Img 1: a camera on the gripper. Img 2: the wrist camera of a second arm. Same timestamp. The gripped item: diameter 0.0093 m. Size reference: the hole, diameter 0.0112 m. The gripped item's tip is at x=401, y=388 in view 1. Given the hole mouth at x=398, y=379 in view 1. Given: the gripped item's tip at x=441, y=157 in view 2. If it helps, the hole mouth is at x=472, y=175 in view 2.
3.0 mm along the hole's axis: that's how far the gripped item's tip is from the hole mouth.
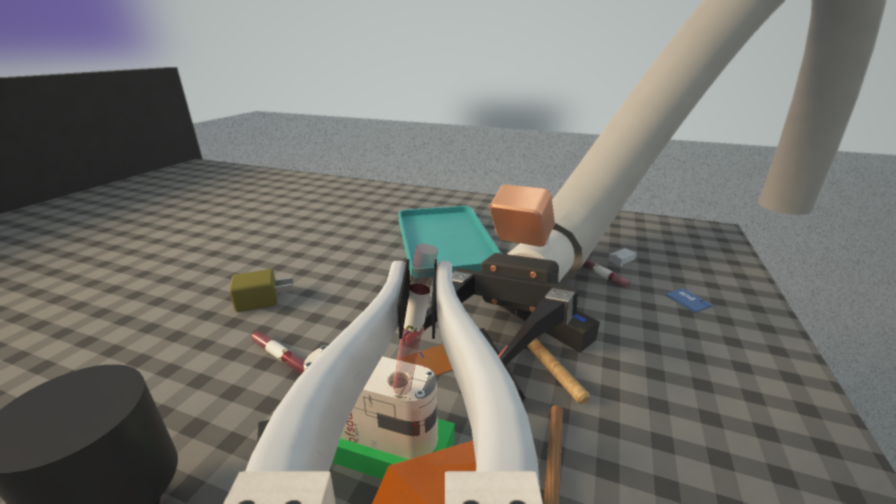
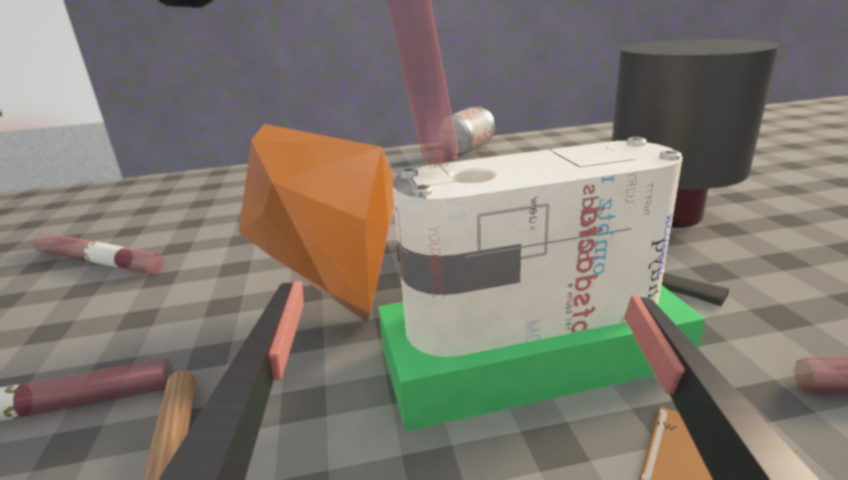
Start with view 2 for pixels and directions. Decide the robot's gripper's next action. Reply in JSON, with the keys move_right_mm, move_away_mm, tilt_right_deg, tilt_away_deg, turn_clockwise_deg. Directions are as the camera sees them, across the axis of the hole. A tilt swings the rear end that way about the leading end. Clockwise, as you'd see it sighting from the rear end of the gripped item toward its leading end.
{"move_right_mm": 7.8, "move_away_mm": -6.3, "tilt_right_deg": 8, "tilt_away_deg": 7, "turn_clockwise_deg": 0}
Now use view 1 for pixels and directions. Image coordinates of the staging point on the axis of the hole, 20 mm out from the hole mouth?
x=396, y=349
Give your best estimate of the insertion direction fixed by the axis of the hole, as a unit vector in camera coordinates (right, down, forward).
[0.00, 0.89, 0.46]
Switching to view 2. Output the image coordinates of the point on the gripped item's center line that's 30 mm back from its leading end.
x=416, y=39
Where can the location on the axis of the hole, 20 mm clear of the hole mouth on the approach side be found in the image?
x=470, y=93
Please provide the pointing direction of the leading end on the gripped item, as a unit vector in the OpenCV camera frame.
[0.21, 0.83, 0.52]
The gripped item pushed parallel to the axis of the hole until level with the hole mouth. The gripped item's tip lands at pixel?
x=441, y=168
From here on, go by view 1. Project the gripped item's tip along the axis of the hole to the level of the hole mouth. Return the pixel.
x=401, y=393
